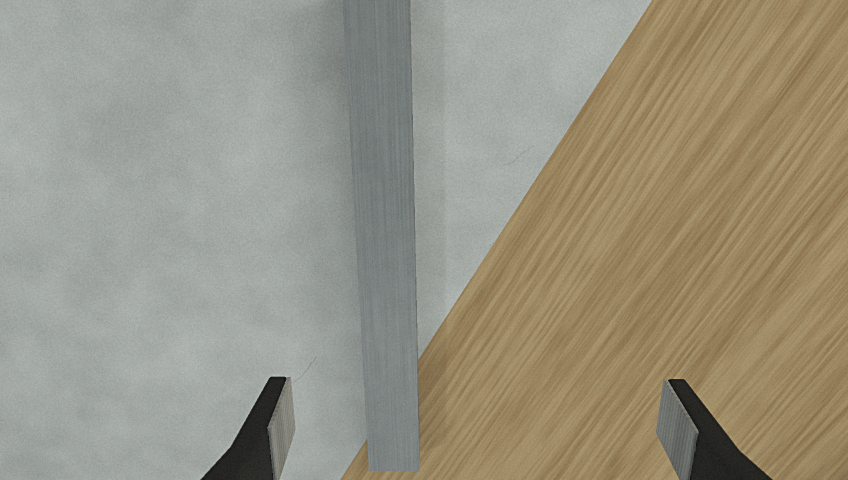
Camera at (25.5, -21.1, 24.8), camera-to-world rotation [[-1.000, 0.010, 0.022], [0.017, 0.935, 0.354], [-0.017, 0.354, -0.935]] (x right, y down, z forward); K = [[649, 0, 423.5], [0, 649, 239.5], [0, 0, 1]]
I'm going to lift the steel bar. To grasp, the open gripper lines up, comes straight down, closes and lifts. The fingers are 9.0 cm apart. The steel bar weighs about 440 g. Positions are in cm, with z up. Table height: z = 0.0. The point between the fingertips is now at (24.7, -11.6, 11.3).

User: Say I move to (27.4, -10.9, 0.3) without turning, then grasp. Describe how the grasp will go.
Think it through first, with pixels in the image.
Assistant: Open fingertips: (284, 260) and (503, 261)
Their height above the table: 0.3 cm
Way in: clear.
The fingers overlap it by 0.9 cm from their tips.
Width at the pads: 2.2 cm
Once gripped, the pads press on it head-on.
Weight: about 440 g
Center of mass: (387, 259), 0.2 cm horizontally from the middle of where it's gripped
The pads can hold that.
Answer: It's held firmly, and lifts cleanly.

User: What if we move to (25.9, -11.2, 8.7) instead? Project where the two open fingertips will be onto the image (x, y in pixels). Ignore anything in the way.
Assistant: (269, 363) and (583, 365)

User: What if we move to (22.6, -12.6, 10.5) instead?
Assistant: (377, 353) and (735, 355)
